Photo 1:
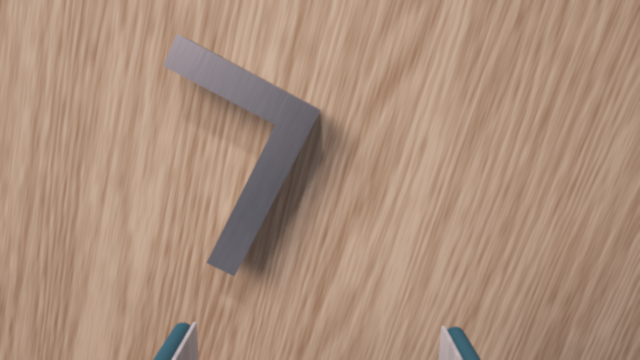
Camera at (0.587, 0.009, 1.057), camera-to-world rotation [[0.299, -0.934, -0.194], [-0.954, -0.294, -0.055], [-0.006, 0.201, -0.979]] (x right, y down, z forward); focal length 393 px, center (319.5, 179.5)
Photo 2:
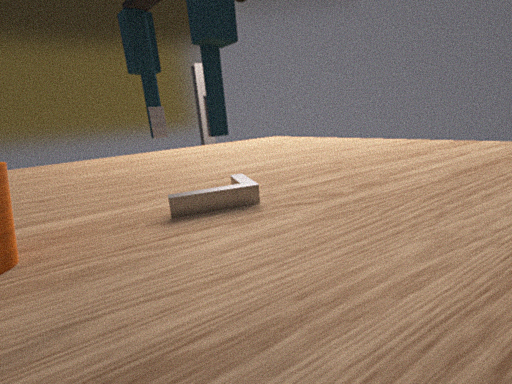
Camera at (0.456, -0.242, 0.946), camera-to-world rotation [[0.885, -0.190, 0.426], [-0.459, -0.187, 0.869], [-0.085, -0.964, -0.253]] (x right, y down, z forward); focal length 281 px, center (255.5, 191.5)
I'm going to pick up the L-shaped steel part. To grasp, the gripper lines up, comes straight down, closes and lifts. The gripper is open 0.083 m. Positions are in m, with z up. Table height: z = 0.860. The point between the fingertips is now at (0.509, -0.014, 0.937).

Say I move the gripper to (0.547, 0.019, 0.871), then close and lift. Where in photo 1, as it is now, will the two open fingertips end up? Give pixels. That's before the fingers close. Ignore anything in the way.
(192, 172) and (364, 175)

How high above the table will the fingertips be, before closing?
0.011 m

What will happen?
It's held firmly, and lifts cleanly.
